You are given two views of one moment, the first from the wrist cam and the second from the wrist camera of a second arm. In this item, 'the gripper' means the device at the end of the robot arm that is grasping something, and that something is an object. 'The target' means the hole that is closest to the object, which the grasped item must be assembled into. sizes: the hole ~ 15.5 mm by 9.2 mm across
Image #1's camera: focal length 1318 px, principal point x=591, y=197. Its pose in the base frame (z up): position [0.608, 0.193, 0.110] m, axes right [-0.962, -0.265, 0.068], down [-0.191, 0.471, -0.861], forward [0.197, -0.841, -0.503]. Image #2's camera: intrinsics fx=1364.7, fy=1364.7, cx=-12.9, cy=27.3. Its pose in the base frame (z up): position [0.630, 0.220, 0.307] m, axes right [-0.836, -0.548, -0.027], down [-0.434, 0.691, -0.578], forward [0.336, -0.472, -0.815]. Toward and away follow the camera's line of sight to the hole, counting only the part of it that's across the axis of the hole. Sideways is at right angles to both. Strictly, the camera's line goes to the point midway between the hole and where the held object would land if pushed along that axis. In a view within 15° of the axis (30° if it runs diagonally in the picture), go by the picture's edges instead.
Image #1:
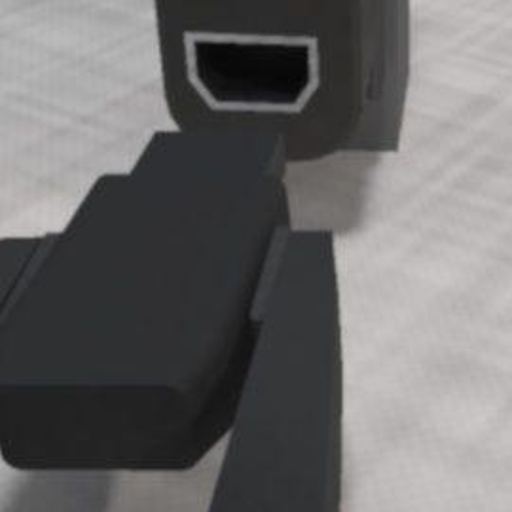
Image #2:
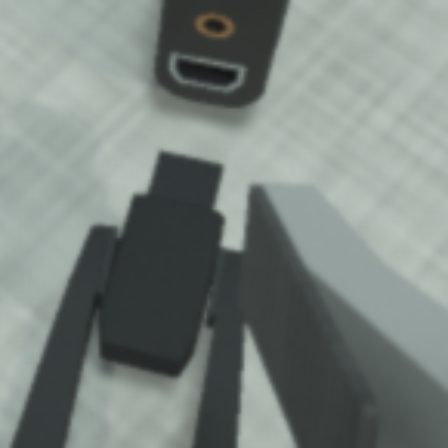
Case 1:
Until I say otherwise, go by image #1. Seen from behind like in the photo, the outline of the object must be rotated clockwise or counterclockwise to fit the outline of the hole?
clockwise
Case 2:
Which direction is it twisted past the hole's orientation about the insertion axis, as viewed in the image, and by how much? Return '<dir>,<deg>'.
counterclockwise,3
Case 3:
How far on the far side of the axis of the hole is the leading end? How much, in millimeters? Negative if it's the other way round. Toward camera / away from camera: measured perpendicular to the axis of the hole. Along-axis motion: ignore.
-0.8
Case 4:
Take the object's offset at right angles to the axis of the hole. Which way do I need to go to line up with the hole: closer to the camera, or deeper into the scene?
Deeper into the scene.
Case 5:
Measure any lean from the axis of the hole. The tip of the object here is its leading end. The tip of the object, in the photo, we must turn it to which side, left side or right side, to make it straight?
left
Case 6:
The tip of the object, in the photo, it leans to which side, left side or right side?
right
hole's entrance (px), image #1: x=253, y=73
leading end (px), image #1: x=224, y=162
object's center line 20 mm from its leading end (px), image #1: x=179, y=252
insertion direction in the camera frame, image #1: [-0.06, -0.51, 0.86]
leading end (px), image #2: x=191, y=166
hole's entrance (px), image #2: x=205, y=73
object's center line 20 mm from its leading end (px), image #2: x=171, y=241
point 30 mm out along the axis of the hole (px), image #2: x=184, y=179
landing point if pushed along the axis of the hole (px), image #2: x=209, y=73
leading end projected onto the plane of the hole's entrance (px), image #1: x=259, y=70
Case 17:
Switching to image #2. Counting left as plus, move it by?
0.8 mm
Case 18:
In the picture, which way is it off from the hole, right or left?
right
